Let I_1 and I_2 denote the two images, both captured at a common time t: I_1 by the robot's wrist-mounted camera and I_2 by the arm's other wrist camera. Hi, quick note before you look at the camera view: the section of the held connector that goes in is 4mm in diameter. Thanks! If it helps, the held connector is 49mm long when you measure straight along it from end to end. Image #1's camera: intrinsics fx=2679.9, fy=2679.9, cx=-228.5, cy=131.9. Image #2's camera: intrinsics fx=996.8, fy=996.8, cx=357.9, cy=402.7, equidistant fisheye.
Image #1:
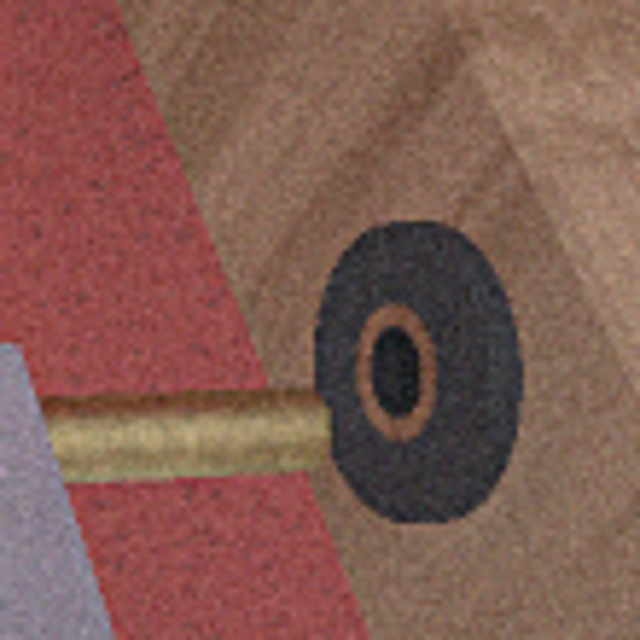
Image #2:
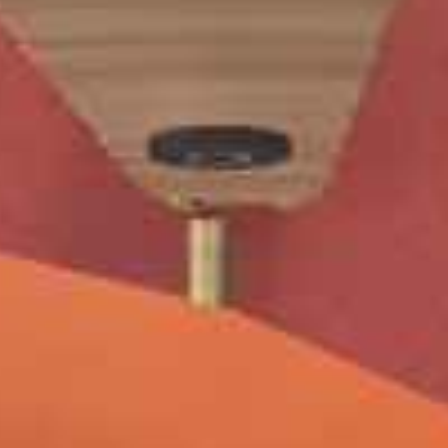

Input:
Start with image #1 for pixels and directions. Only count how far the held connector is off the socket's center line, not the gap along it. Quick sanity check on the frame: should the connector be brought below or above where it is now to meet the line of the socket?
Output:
Above
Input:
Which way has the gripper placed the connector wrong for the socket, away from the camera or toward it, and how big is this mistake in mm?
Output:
Toward the camera, 2.8 mm.
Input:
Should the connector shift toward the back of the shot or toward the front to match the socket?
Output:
Toward the back
